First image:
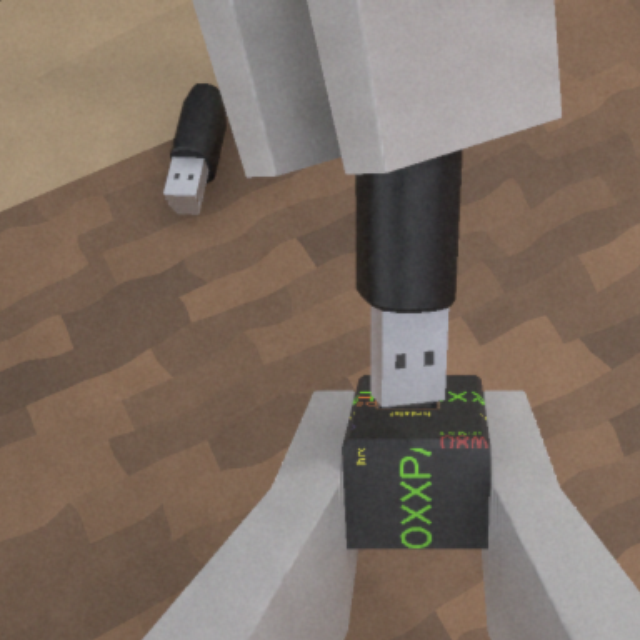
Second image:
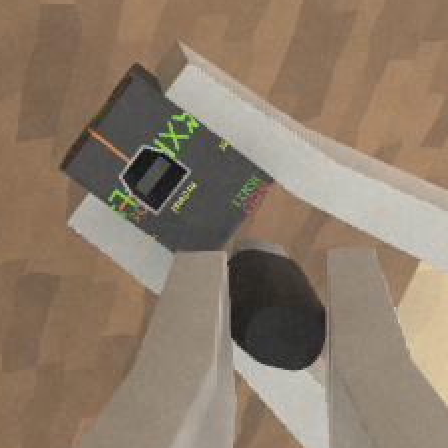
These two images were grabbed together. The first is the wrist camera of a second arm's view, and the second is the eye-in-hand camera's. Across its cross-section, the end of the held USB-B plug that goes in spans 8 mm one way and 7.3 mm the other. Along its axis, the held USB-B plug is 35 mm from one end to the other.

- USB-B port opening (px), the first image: (408, 399)
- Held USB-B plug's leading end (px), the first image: (403, 394)
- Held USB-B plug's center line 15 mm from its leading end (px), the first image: (405, 272)
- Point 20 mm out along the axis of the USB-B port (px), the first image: (406, 261)
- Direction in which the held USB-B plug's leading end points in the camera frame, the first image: [-0.04, 0.89, 0.46]
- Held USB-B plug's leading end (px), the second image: (252, 262)
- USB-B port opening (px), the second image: (153, 177)
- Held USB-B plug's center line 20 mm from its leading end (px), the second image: (269, 301)
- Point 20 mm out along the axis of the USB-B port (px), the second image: (150, 206)
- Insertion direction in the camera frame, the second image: [-0.14, -0.35, 0.93]
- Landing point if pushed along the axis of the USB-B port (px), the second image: (248, 249)
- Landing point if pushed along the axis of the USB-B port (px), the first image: (404, 452)
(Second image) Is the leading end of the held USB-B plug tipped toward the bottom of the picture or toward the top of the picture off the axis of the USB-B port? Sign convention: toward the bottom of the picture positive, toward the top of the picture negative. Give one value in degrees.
+0.1
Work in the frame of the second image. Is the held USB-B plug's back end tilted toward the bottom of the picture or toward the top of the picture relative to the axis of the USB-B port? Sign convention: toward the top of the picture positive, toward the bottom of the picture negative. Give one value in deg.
+0.1
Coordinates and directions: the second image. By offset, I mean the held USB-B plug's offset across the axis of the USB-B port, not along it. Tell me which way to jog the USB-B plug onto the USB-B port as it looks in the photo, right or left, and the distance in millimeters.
Left, 15 millimeters
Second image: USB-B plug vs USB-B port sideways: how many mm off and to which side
15 mm, right
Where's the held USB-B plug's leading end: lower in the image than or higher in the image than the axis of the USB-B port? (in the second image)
Lower
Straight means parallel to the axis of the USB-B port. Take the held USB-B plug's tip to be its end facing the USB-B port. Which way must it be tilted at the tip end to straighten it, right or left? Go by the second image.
right
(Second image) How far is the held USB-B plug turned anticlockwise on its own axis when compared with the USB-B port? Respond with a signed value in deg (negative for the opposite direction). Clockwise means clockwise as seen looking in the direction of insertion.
+21.6
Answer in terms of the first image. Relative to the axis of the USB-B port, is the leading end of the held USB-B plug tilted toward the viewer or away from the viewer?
Away
